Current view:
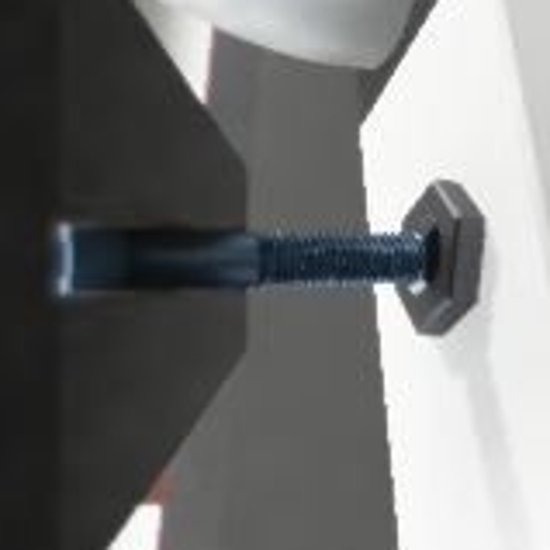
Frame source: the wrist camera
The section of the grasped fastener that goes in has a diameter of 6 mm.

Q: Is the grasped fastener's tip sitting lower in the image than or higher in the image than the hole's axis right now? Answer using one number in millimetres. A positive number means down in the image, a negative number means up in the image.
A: 0
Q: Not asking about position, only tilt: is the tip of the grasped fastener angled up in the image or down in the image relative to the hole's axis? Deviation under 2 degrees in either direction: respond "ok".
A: up
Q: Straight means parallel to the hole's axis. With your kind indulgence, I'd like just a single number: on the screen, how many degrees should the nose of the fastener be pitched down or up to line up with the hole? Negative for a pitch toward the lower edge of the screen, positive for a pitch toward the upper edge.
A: -6°
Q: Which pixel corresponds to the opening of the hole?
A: (422, 256)
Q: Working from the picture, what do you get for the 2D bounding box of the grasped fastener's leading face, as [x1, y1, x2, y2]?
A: [406, 232, 427, 284]
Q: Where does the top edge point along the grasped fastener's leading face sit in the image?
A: (417, 232)
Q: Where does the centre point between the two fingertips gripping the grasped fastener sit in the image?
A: (207, 258)
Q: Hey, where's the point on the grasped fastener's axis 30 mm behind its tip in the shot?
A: (134, 258)
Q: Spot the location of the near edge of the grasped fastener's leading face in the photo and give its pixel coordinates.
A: (427, 260)
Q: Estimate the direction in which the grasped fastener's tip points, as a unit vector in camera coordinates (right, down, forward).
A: [0.90, 0.00, 0.43]
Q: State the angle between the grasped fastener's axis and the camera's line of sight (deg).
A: 66 degrees
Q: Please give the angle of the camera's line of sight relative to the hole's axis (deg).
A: 66 degrees
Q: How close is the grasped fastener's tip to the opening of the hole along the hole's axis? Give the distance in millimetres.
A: 1 mm
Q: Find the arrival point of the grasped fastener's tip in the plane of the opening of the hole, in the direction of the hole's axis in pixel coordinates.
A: (422, 259)
